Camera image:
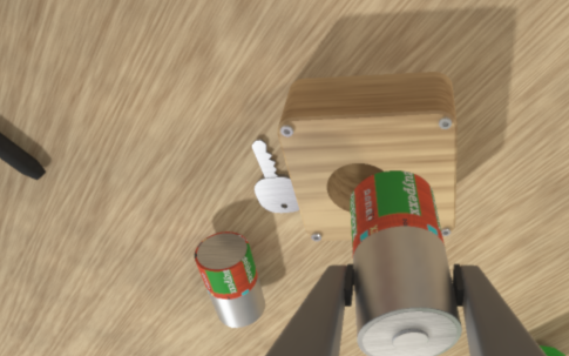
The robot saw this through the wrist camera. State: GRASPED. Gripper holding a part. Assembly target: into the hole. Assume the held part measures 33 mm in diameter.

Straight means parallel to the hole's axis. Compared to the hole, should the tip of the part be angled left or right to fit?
Right.
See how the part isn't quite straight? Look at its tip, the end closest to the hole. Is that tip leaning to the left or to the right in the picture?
Left
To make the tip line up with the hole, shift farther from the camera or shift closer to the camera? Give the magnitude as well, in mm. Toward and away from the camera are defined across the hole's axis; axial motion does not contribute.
Farther, 34.8 mm
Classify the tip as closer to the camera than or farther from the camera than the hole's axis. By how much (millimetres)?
Closer, 34.8 mm
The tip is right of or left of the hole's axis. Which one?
Right
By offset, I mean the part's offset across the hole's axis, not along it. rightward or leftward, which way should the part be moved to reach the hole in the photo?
leftward
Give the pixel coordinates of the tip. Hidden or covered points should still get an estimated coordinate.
x=392, y=201
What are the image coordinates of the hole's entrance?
x=360, y=189
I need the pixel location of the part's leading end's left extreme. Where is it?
x=350, y=202
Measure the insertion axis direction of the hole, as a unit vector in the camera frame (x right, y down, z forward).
[0.00, -0.73, 0.68]
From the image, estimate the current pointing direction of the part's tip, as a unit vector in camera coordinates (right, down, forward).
[-0.11, -0.74, 0.66]
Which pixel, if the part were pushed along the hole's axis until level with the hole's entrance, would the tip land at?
x=394, y=134
